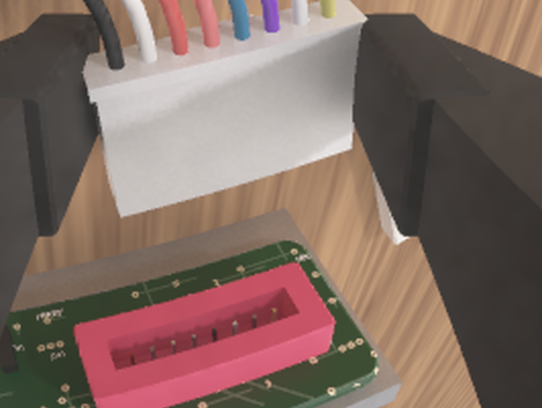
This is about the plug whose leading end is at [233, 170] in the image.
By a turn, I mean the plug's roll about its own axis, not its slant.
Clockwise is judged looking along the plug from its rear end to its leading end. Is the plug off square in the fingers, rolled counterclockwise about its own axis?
yes
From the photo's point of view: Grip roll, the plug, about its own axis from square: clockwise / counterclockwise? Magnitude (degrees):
counterclockwise, 21°
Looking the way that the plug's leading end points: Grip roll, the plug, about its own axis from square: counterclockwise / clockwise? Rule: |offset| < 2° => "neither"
counterclockwise
